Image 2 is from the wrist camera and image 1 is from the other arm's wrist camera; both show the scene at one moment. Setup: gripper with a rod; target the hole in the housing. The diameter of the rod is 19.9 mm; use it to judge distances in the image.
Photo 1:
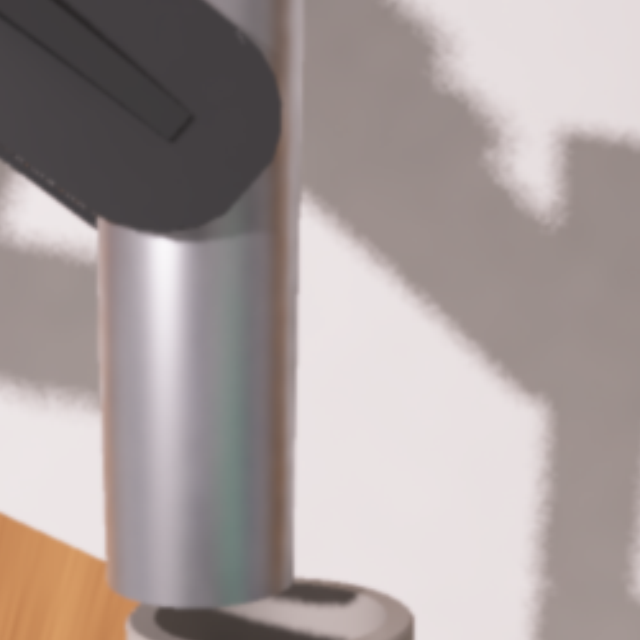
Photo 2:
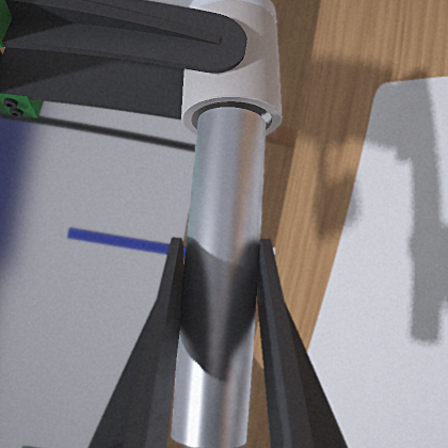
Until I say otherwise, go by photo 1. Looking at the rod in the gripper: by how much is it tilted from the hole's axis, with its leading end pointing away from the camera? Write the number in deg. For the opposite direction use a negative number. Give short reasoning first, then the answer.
If it were straight, the rod would be seen about 75° from end-on
It's seen about 72° from end-on
Its tail end leans 75 - 72 = 3° toward the camera, so its leading end points away from the camera
Answer: 3
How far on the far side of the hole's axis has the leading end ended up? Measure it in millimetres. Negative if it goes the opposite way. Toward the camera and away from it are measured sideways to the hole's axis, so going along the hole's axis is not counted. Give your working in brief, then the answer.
Photo 1: leading end at (200, 576), hole at (270, 612)
Photo 2: leading end at (231, 123), hole at (231, 121)
Let g be the gap along the axis, d the offset away from photo 1's camera, and s the offset to the right in photo 1
s ≈ -7.5 mm
In photo 1 it looks 3.9 mm out along the axis: 0.96 g + 0.29 d + 0.01 s = 3.9
In photo 2 it looks 0.1 mm across the axis (right is positive): 0.99 d - 0.13 s = 0.1
Solving: g = 4.4 mm, d = -0.9 mm
Answer: -0.9
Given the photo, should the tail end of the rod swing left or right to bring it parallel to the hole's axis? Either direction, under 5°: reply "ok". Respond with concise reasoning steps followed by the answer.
Leading end at (200, 576)
30 mm back along its center line: (198, 291)
If it were straight, that would be at (193, 291)
The difference has a component of 5.6 px right
At about 10.01 px/mm, that's 5.6 / 10.01 = 0.6 mm
Its tail end leans asin(0.6 / 30) = 1° that way, so its leading end points left
Answer: ok
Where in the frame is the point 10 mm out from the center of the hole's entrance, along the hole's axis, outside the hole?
(269, 522)
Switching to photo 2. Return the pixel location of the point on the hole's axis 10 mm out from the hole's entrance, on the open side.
(231, 150)
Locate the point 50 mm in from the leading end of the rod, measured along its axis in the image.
(219, 296)
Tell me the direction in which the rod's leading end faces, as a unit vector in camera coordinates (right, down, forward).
[0.07, -0.98, 0.20]
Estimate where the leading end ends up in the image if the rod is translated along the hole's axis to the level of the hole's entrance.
(232, 109)
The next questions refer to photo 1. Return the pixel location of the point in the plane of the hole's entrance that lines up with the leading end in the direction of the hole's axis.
(201, 616)
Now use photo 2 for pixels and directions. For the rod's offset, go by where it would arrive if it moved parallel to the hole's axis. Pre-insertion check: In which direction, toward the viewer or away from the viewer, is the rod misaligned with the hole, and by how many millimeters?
Toward the viewer, 7.5 mm
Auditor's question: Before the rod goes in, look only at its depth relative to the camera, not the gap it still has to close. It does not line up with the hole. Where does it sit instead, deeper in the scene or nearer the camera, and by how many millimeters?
Nearer the camera, 7.5 mm
